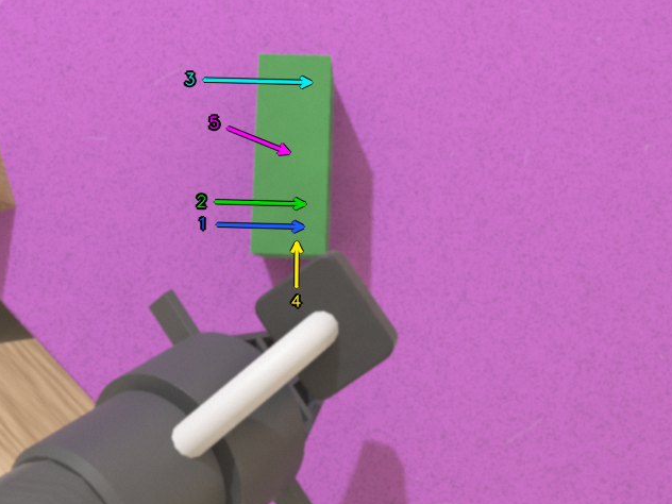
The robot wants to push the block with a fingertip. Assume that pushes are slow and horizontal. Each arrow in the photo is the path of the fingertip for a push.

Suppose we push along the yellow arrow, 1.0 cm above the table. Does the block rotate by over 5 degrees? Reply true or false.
false
